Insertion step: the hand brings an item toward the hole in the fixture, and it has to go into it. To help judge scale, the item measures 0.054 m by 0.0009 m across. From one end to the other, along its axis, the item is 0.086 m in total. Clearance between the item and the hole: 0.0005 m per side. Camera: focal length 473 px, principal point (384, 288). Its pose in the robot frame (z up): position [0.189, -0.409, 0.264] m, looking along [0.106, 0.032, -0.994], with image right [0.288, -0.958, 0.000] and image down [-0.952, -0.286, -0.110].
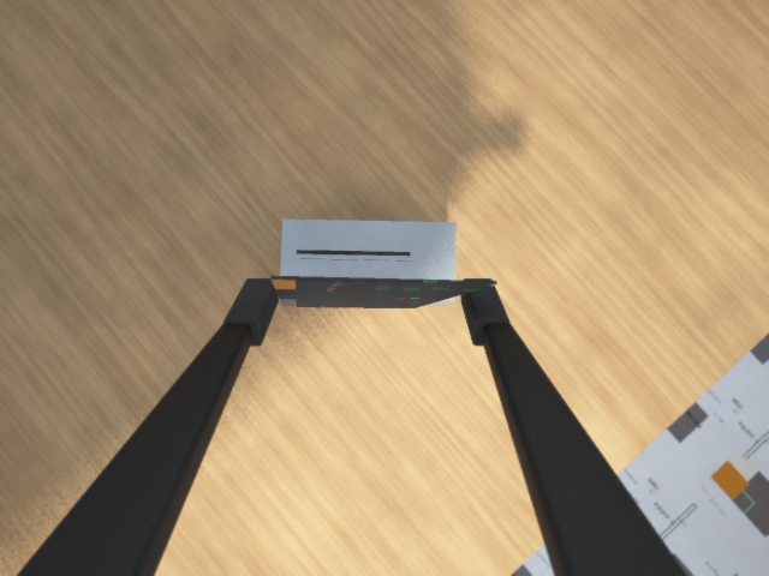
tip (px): (350, 306)
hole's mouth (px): (353, 252)
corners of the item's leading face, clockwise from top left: (286, 304), (410, 306), (410, 308), (286, 307)
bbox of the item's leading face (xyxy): [286, 304, 410, 308]
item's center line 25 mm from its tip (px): (357, 301)
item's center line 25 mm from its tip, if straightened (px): (344, 301)
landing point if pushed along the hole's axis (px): (354, 311)
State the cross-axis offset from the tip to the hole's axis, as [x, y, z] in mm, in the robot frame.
[27.1, 9.0, 0.0]
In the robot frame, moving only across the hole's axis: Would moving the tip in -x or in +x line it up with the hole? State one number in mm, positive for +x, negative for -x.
27.1
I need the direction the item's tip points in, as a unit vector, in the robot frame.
[-0.05, 0.17, -0.98]
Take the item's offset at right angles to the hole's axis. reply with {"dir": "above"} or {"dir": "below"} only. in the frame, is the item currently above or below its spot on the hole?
{"dir": "below"}
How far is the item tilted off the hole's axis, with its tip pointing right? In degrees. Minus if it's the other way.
-10
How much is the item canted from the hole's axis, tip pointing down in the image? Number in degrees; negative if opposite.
0
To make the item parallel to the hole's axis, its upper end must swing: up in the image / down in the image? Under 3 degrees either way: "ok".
ok
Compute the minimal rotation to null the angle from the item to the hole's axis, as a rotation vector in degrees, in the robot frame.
[-10, -3, 0]
